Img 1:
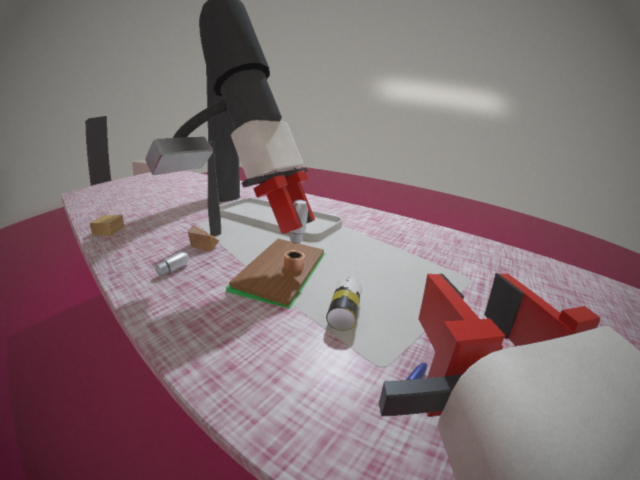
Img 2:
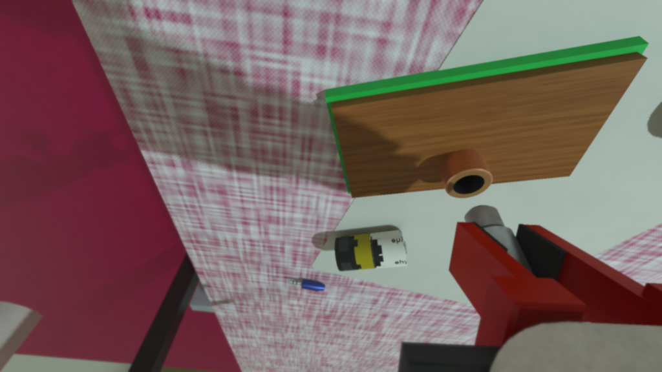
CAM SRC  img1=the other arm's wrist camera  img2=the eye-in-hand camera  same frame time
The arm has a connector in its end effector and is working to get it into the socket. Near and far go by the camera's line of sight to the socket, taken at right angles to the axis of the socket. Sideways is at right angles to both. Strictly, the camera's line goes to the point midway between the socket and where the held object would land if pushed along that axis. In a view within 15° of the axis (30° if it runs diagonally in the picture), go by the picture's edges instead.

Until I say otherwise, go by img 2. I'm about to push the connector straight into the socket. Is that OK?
Yes. It's lined up and straight, so push it straight in.
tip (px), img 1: [296, 241]
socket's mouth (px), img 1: [294, 255]
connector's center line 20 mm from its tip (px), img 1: [297, 224]
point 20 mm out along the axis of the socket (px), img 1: [296, 239]
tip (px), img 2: [479, 211]
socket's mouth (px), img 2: [468, 184]
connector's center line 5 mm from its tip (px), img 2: [482, 220]
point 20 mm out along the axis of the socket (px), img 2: [481, 216]
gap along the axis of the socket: 16.8 mm
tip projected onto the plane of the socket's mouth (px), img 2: [468, 184]
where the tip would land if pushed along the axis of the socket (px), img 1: [294, 255]
